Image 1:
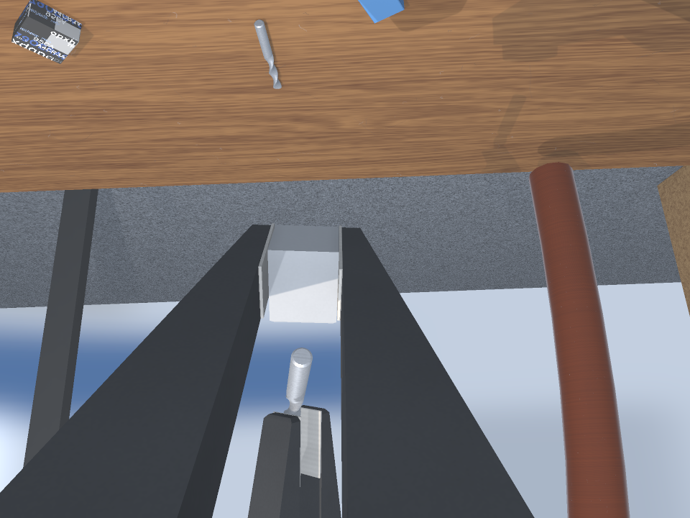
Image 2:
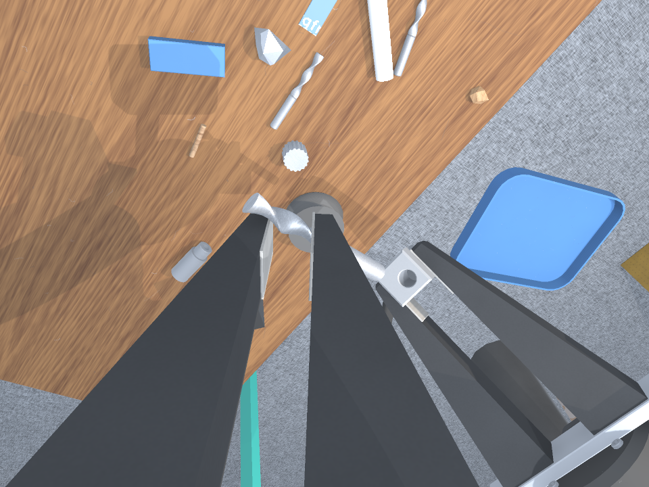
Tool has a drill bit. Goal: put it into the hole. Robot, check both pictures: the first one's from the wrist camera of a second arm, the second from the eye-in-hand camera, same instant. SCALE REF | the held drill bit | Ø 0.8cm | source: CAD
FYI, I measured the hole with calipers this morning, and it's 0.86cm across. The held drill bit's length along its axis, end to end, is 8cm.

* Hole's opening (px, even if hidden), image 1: [298, 310]
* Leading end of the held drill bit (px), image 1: [302, 356]
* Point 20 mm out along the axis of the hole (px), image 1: [298, 360]
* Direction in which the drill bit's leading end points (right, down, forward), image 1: [0.15, -0.59, -0.79]
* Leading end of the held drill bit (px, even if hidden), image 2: [377, 272]
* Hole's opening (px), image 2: [407, 278]
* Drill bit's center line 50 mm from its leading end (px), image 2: [308, 234]
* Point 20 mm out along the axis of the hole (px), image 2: [397, 286]
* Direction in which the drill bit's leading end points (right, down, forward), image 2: [0.58, 0.32, 0.75]
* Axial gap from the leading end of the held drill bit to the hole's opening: 25.7 mm
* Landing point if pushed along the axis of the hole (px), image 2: [392, 264]
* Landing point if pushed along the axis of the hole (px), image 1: [302, 295]
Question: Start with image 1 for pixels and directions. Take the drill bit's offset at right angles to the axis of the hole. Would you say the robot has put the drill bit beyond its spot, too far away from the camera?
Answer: Yes
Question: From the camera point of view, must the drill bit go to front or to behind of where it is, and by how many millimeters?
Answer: To front, 9.9 mm
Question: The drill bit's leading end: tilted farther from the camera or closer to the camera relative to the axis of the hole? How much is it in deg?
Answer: Closer, 28.3°
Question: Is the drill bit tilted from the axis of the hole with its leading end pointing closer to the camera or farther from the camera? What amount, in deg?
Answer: Closer, 28.3°
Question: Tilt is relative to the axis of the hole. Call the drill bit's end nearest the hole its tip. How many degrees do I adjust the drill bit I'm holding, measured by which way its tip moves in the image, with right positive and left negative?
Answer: -4.1°
